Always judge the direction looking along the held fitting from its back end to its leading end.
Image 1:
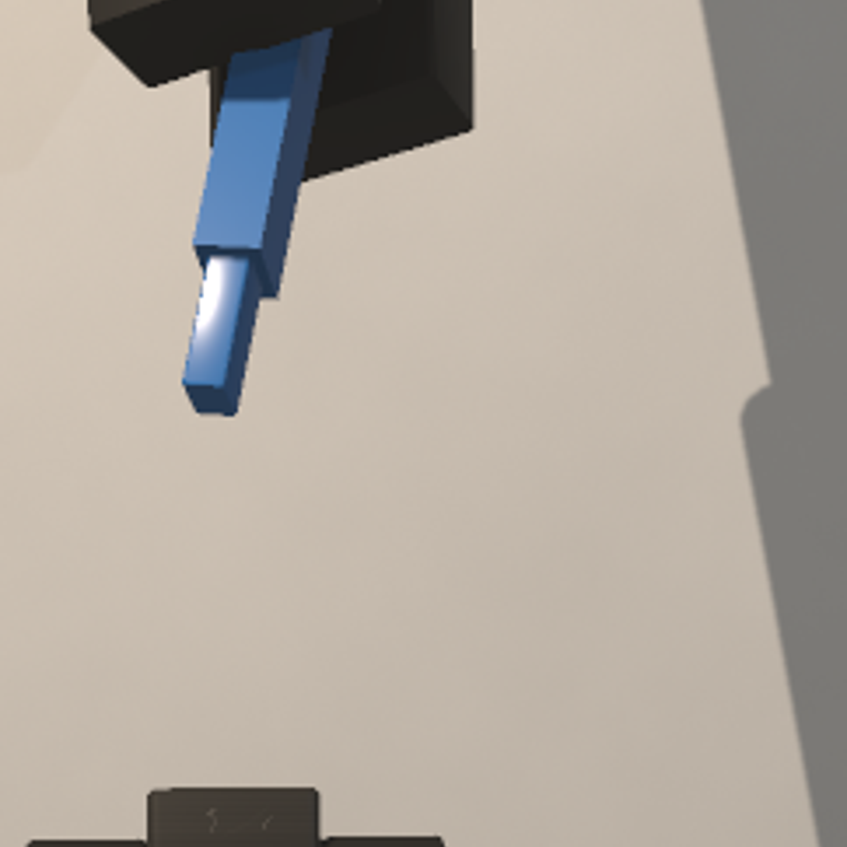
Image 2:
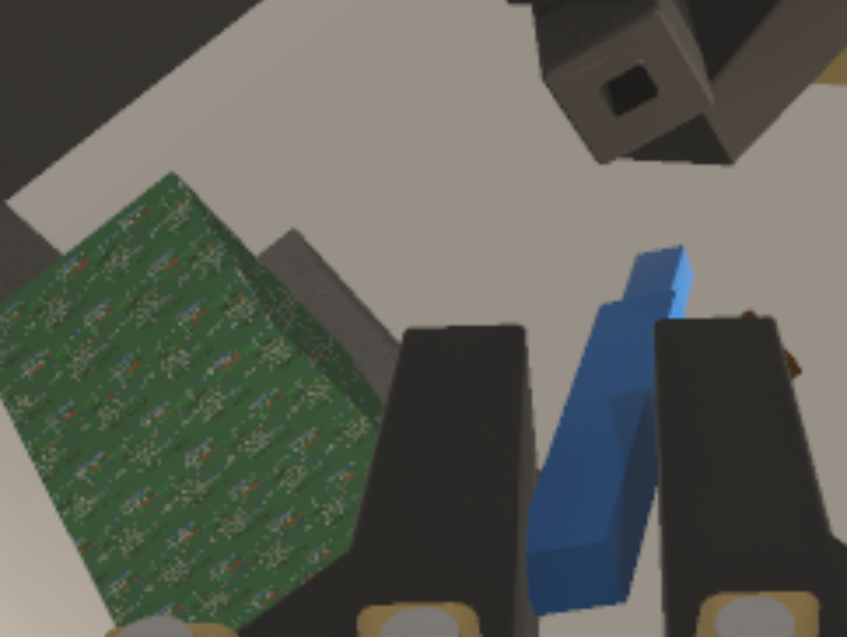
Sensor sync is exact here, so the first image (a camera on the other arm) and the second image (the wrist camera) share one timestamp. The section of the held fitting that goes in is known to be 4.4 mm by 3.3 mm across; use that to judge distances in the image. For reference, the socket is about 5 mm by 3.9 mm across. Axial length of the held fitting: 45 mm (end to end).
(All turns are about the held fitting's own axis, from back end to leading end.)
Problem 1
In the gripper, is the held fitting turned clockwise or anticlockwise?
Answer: anticlockwise
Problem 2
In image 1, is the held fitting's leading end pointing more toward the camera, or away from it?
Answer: toward
